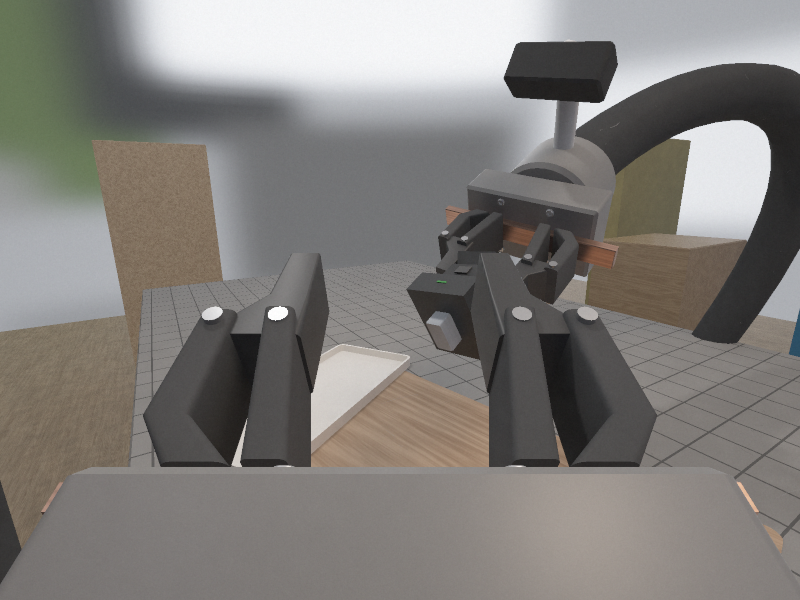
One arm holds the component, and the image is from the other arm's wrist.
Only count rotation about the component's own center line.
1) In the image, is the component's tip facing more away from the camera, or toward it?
toward
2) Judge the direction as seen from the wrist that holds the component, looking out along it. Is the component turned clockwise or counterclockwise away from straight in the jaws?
clockwise
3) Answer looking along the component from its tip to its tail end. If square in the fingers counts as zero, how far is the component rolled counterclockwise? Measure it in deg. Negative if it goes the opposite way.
+17
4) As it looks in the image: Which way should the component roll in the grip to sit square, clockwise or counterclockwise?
clockwise
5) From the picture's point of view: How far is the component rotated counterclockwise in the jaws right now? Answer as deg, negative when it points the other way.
+17
